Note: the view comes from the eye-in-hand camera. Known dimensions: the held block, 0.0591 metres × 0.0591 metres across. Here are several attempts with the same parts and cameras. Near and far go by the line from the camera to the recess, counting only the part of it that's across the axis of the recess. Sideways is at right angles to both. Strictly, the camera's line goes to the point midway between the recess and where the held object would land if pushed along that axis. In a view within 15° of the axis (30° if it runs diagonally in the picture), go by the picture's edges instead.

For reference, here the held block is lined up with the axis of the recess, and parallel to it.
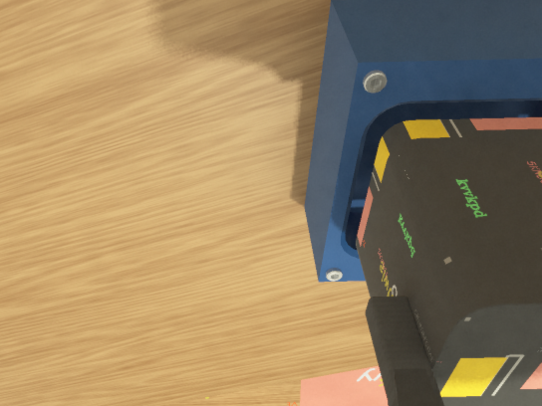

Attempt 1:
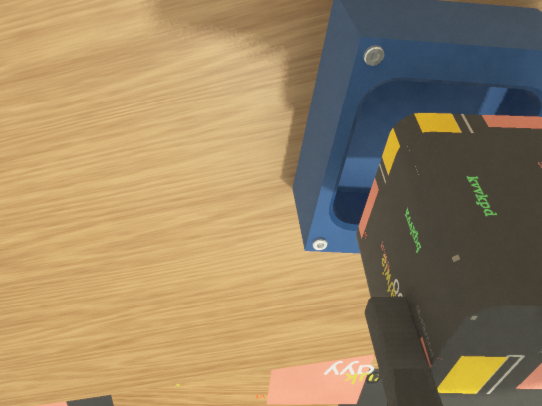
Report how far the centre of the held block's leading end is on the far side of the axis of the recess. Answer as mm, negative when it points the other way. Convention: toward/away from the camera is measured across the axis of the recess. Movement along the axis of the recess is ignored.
-7

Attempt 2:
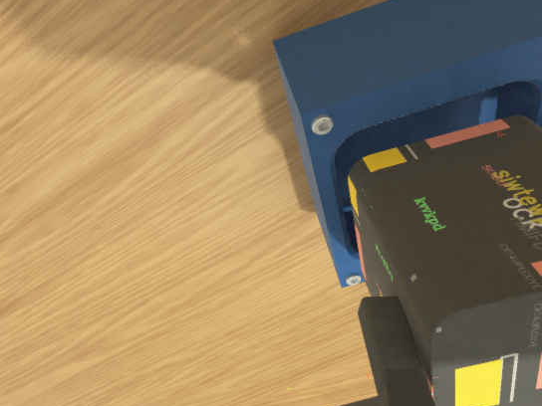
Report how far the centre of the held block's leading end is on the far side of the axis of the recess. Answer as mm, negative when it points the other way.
4

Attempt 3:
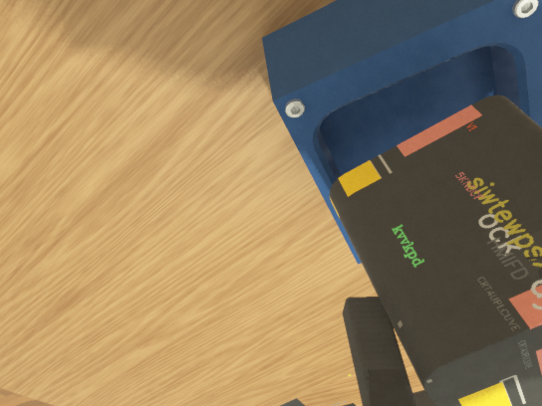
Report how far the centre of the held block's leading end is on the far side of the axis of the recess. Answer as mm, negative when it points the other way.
0
